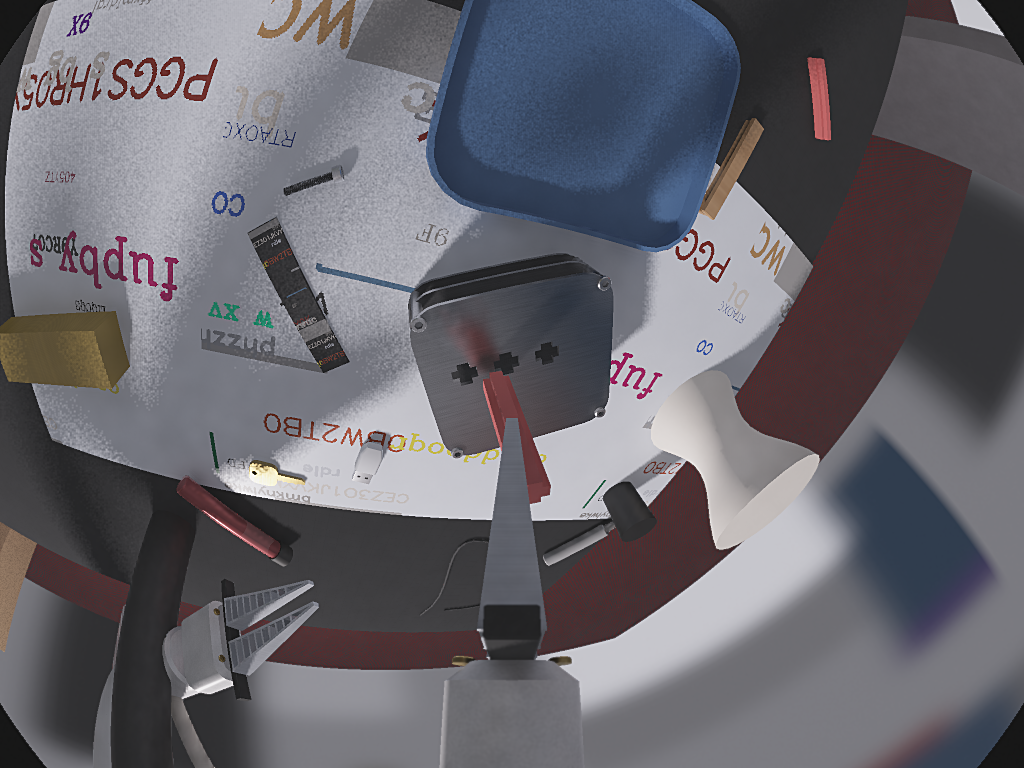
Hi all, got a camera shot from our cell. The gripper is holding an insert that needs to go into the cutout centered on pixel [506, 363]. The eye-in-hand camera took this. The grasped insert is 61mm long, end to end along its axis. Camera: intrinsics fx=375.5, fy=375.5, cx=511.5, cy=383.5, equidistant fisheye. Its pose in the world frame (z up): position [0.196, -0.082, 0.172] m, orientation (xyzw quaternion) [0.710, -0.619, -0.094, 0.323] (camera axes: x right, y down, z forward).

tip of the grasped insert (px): [495, 382]
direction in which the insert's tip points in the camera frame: [-0.23, -0.60, 0.76]
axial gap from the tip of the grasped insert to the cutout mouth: 8.1 mm
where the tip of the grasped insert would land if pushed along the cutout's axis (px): [491, 372]

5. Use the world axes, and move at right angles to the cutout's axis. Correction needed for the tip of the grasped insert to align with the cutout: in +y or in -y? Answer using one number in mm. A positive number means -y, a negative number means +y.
6.2

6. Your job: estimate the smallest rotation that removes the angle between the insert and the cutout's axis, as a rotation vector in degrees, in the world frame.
[2, 2, 0]

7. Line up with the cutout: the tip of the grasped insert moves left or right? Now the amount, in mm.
right, 7.9 mm

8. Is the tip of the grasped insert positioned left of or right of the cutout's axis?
left

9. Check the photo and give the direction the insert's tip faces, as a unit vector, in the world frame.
[0.03, -0.03, -1.00]

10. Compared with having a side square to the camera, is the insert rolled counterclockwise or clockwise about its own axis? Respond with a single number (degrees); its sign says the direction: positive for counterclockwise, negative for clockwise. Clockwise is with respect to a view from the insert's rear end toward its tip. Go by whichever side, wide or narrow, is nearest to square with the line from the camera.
-13

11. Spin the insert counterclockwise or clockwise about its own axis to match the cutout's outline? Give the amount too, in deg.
counterclockwise, 6°

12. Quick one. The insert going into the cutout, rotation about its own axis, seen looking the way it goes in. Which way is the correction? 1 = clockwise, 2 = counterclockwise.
2

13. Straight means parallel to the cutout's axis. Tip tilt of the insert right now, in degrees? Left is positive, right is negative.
-2°

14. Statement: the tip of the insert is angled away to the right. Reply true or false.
true
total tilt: 2°
